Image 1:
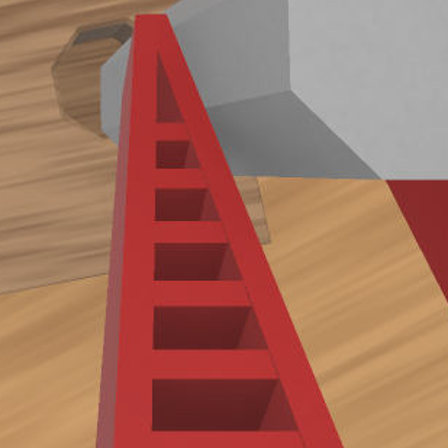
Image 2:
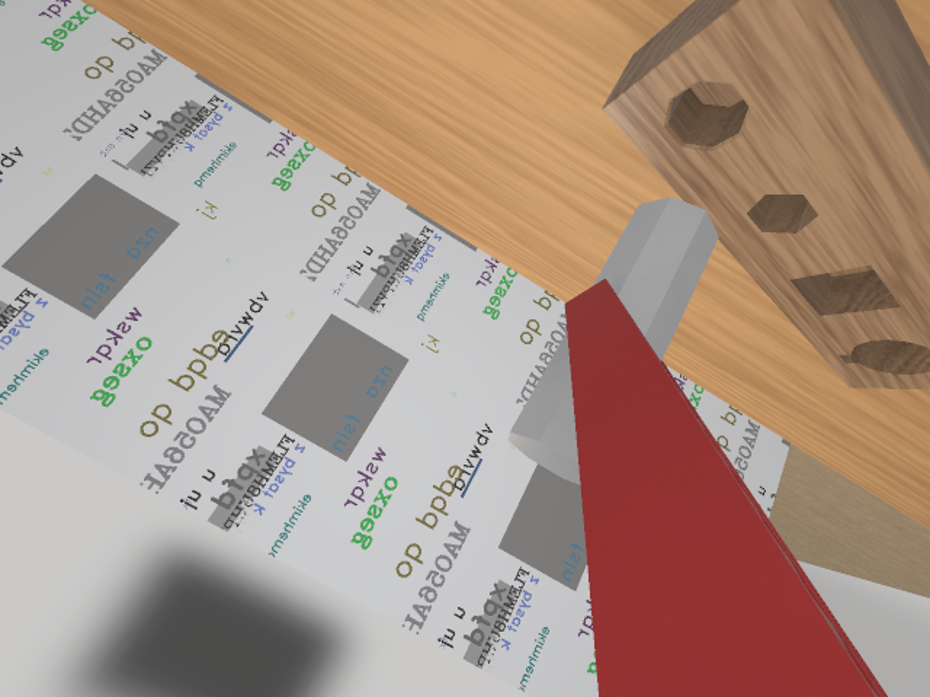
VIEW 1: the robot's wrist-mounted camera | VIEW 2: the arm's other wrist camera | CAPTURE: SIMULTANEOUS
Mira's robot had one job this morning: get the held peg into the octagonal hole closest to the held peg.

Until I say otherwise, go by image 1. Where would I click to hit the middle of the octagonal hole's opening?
(114, 80)

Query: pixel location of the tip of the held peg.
(175, 98)

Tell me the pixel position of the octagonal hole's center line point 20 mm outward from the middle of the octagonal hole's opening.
(129, 70)

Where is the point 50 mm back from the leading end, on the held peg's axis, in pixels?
(309, 62)

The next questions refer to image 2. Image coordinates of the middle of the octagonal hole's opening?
(705, 118)

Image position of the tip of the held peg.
(670, 231)

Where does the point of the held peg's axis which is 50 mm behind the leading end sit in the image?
(596, 375)

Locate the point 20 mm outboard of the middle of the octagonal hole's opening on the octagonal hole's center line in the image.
(685, 159)

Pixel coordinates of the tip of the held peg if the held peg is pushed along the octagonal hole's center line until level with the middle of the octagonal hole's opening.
(728, 103)

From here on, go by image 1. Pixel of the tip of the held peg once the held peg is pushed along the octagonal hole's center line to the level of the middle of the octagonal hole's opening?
(123, 117)

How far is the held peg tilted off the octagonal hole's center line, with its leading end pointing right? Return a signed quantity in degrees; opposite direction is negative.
-4

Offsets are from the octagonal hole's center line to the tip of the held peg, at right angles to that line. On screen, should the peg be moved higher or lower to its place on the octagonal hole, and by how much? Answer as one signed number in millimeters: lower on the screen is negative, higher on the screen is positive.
+8 mm
